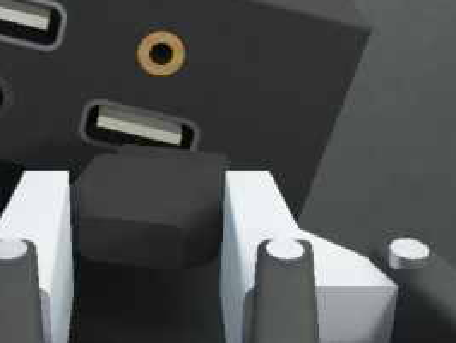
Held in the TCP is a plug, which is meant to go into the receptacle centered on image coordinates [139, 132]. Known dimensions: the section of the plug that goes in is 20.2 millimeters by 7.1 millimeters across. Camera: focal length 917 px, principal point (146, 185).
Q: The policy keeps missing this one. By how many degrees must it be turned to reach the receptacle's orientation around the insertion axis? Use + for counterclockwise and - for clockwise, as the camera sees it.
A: -14°
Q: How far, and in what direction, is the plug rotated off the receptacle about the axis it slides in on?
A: 14 degrees counterclockwise
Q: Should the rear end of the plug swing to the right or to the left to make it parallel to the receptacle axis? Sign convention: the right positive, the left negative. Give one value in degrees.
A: +13
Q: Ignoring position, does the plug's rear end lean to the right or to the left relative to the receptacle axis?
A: Left
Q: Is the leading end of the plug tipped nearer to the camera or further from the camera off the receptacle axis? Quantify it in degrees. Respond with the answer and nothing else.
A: 4° further
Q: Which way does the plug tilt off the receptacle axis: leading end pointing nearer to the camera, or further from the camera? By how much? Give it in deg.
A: 4° further
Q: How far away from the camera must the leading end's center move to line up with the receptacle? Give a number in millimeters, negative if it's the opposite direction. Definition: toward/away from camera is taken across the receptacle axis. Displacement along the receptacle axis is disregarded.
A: -0.5
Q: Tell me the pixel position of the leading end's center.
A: (173, 166)
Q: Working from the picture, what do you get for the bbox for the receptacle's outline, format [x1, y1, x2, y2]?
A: [82, 101, 197, 161]
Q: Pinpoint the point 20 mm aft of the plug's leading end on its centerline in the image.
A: (146, 214)
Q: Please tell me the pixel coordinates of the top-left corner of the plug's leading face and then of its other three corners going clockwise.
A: (118, 142), (230, 153), (228, 190), (118, 179)
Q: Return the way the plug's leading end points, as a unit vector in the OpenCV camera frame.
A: [0.23, -0.39, 0.89]
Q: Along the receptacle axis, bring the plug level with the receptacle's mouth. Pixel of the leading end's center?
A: (171, 133)
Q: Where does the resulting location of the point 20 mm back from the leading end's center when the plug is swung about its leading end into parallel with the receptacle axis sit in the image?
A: (176, 223)
